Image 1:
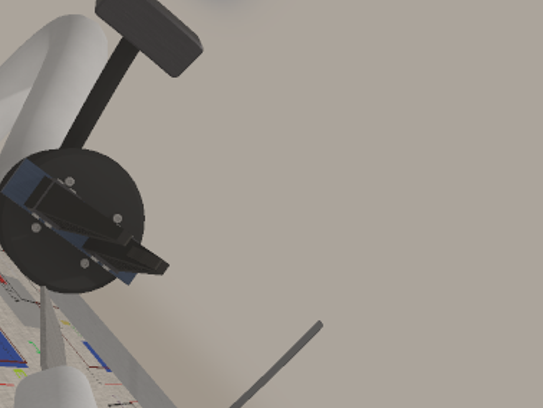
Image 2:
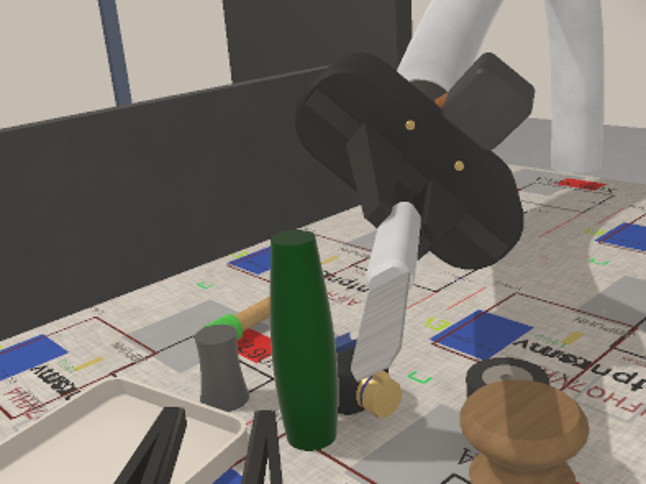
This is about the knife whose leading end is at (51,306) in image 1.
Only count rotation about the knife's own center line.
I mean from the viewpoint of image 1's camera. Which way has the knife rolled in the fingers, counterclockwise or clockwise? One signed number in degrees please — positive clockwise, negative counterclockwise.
-18
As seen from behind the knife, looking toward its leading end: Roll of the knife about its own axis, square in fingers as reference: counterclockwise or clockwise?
counterclockwise
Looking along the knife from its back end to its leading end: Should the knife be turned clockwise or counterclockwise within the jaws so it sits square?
clockwise
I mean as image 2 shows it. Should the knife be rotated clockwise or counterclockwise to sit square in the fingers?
counterclockwise
